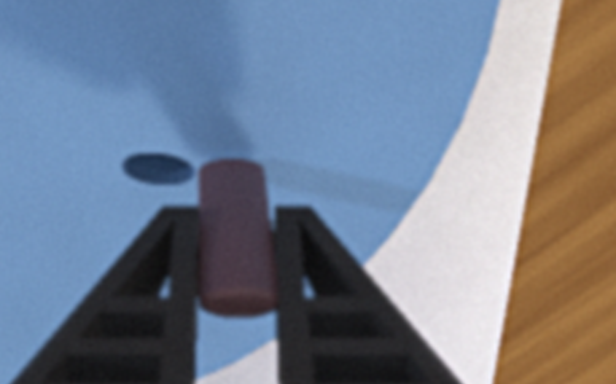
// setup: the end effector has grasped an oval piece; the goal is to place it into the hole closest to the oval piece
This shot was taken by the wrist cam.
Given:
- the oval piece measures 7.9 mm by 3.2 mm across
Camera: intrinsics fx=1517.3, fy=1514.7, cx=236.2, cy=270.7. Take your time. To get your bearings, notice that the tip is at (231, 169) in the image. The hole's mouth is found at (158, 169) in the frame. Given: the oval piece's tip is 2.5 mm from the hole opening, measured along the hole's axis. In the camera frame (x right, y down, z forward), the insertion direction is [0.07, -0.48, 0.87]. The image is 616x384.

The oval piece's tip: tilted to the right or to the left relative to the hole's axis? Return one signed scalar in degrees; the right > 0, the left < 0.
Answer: -4
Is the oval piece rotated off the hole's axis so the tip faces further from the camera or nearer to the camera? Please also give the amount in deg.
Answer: 7 deg further
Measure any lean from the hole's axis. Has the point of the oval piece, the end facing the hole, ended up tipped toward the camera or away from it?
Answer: Away from it
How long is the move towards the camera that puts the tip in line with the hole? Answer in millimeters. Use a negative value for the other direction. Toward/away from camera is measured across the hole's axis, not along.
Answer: -3.4
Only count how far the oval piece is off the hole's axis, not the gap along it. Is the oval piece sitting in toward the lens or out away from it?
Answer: in
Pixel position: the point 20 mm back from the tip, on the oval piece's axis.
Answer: (235, 231)
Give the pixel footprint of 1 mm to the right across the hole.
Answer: 8.3
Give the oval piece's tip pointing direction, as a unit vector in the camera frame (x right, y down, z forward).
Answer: [-0.03, -0.39, 0.92]
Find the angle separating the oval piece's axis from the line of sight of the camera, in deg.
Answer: 19
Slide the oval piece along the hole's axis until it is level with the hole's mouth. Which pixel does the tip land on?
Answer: (233, 160)
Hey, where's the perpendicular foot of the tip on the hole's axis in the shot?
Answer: (155, 178)
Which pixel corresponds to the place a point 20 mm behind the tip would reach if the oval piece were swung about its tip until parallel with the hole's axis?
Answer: (217, 248)
